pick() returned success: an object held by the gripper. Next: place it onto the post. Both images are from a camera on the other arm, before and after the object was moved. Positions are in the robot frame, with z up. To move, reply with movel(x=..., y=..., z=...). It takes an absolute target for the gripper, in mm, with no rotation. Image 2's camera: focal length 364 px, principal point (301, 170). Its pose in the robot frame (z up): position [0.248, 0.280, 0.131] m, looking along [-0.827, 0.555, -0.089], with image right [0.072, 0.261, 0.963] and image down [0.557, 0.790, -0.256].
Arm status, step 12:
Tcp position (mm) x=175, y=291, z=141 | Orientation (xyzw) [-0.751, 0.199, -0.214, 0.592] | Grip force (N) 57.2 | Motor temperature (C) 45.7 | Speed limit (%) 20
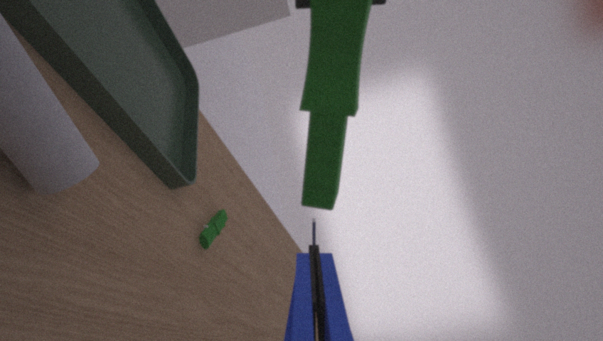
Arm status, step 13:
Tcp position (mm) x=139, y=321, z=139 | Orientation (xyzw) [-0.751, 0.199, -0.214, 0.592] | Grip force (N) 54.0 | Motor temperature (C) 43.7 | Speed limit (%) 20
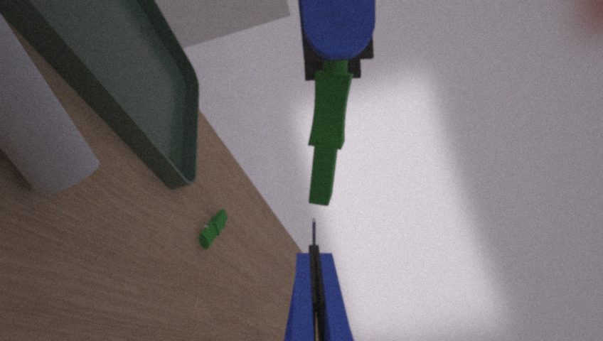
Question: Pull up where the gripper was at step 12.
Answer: x=175, y=291, z=141

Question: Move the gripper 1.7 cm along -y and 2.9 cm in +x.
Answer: movel(x=168, y=304, z=139)
